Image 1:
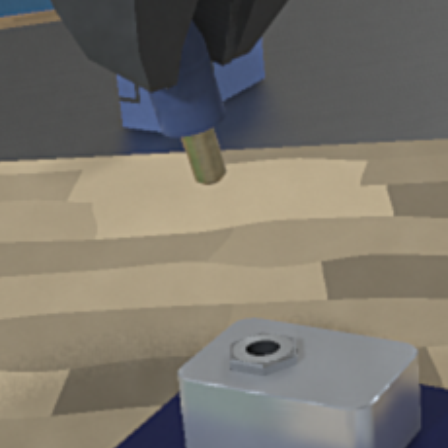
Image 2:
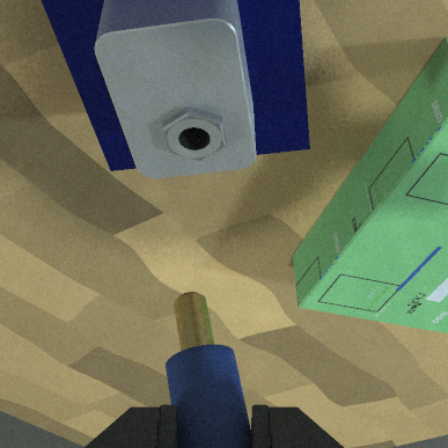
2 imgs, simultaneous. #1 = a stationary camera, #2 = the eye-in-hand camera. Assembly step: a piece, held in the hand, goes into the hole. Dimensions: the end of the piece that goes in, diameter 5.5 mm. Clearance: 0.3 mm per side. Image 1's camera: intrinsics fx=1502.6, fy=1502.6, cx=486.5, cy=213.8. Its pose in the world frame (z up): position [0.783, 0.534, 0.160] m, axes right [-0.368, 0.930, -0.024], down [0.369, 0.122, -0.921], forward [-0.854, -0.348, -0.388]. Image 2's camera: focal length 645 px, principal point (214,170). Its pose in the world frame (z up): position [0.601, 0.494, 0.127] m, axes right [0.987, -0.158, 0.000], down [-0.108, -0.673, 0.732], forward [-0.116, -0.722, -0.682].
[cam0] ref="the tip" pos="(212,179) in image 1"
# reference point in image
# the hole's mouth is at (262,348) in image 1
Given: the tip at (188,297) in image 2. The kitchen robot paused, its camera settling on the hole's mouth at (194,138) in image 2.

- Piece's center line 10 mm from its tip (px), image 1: (195,126)
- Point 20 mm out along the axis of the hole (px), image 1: (253,242)
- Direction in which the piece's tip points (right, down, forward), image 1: [0.19, 0.85, 0.49]
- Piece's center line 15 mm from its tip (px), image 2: (204,384)
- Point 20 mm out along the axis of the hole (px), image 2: (191,221)
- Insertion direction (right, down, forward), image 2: [0.00, -0.73, 0.68]
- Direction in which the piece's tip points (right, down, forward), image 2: [-0.18, -0.77, 0.61]
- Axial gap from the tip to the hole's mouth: 29.7 mm
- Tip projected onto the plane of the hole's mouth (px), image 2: (192,168)
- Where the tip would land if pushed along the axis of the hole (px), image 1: (228,336)

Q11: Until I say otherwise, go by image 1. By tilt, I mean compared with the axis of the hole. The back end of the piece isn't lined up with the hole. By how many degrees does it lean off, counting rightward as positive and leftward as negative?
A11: -11°

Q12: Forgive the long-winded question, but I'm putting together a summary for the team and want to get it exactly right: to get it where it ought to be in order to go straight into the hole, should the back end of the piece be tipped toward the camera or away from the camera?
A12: Away

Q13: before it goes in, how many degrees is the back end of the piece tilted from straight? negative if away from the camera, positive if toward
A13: +5°

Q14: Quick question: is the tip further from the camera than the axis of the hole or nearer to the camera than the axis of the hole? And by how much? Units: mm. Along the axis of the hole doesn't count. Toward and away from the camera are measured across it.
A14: Further, 5.7 mm

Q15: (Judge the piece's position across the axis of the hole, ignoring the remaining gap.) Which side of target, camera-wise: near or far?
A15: Far.
